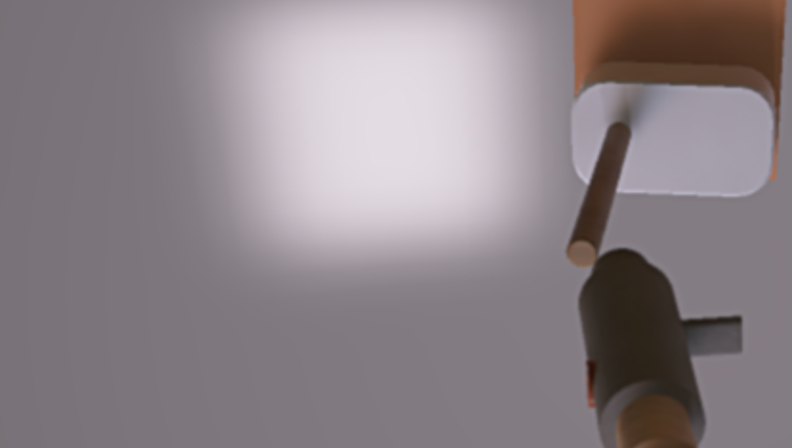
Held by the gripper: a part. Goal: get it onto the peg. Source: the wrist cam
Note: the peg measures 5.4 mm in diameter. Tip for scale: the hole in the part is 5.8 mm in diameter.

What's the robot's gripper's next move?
Tilt the part's back end 10° left and 3° away from the camera, pivoting on its leading end. Move the part 7.0 mm left and 3.9 mm away from the camera. Then slide it straight on.
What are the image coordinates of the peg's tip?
(582, 253)
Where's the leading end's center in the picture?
(621, 275)
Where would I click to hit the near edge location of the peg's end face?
(585, 239)
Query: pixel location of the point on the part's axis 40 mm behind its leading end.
(648, 407)
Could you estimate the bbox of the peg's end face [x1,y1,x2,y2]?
[565, 239, 598, 268]
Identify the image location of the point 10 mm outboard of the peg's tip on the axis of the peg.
(573, 279)
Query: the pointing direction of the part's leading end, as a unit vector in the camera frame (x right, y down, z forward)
[-0.14, -0.43, 0.89]
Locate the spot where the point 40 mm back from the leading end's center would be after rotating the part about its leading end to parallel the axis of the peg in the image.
(589, 411)
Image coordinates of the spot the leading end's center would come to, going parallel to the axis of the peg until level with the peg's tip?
(628, 244)
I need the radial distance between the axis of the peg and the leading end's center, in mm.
8.0 mm
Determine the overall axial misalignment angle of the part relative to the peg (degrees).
11°
